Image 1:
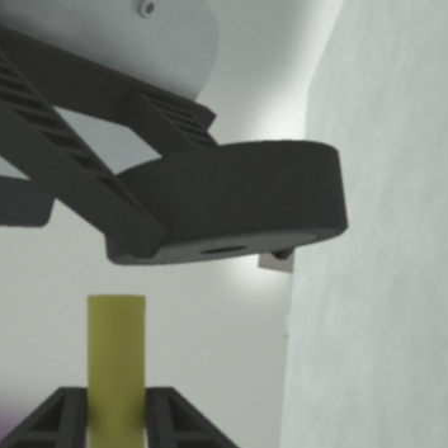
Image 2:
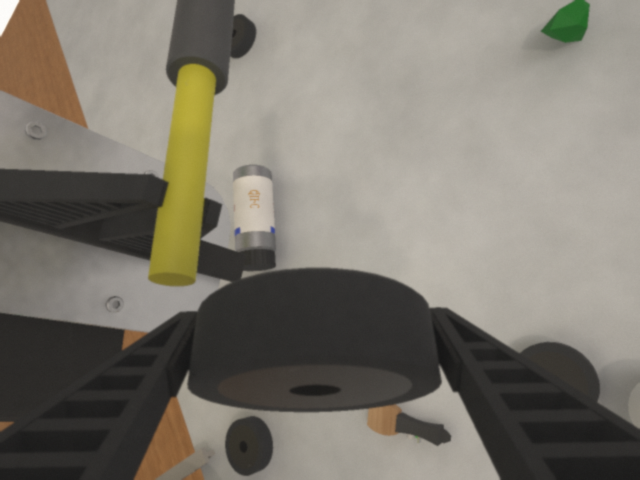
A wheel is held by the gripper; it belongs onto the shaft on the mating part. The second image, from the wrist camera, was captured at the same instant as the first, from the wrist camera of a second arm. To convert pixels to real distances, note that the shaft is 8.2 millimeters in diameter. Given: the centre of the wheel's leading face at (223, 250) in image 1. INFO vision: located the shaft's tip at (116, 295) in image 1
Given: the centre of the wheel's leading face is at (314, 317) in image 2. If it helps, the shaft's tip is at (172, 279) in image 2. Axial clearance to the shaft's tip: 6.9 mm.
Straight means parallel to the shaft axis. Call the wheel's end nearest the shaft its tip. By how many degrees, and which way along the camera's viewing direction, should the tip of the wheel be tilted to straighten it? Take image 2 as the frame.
8.0° toward the camera

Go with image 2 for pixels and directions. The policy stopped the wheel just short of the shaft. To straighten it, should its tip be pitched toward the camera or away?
Its tip should be pitched toward the camera.

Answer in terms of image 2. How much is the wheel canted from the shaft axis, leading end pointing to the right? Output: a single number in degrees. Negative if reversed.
1.6

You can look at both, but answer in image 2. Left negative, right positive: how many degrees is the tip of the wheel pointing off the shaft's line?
1.6°

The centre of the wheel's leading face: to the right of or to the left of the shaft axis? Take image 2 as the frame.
right

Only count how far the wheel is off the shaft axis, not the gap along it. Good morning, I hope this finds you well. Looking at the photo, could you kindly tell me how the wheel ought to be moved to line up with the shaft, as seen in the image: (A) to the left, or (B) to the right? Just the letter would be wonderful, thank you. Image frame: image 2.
A
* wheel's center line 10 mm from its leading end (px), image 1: (216, 193)
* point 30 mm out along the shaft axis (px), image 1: (116, 77)
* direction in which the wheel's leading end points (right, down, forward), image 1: [0.11, 0.99, -0.04]
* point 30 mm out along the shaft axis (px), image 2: (148, 470)
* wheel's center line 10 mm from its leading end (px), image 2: (314, 375)
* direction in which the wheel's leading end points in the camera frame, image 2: [-0.02, -0.84, 0.54]
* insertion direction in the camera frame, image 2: [-0.02, -0.91, 0.41]
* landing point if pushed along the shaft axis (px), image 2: (313, 280)
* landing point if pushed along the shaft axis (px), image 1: (222, 290)

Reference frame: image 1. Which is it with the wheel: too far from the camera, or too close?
Too far from the camera, 20 mm.
